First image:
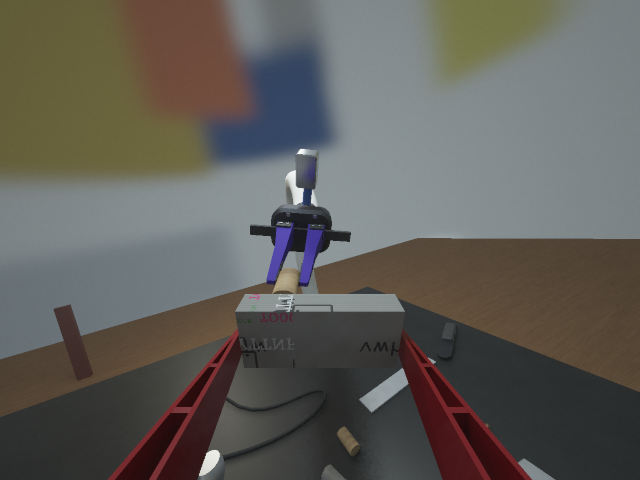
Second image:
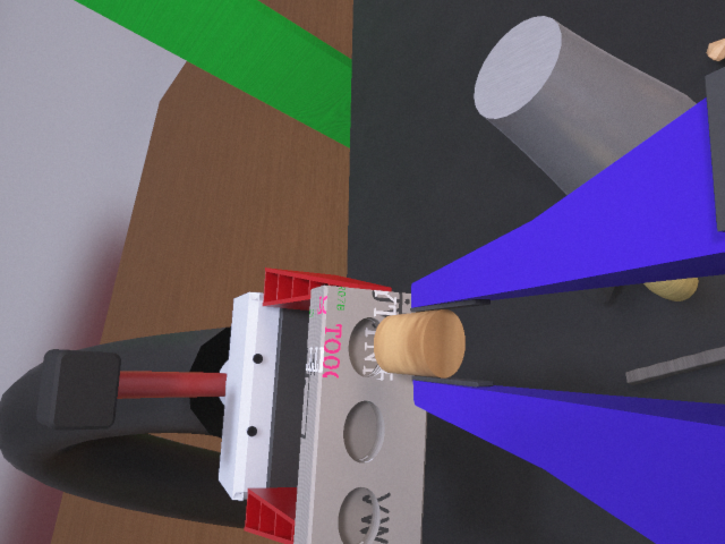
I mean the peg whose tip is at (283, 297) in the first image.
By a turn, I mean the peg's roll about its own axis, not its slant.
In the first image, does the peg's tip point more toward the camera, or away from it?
toward
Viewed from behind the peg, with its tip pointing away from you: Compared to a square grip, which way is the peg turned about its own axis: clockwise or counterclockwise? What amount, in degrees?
clockwise, 4°
